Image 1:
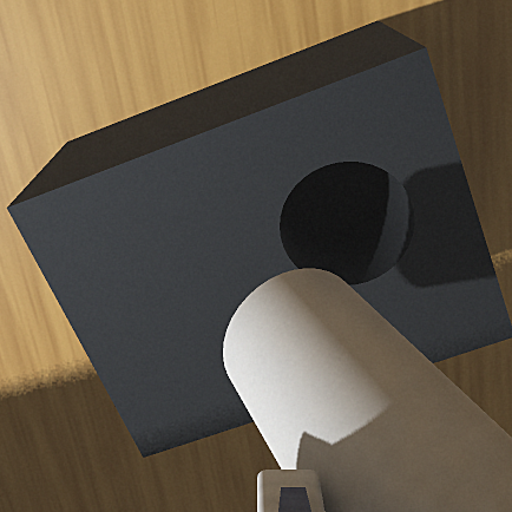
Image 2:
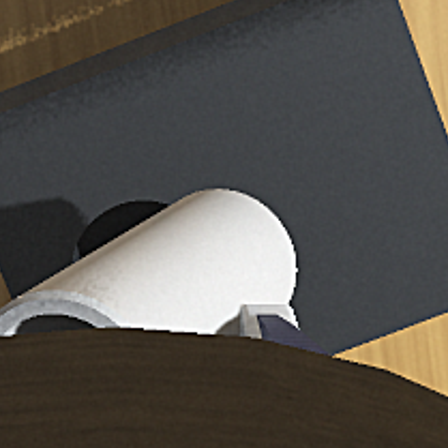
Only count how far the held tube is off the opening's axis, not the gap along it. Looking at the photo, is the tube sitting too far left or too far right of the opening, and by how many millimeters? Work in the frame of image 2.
Too far right, 11.7 mm
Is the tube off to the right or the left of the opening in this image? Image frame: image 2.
The right
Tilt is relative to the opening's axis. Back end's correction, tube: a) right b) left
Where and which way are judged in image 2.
a
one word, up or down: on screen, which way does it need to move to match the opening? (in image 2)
down
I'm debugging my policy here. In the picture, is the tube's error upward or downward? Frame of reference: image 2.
Upward
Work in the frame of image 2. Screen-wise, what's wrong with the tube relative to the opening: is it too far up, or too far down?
It's too far up on the screen.
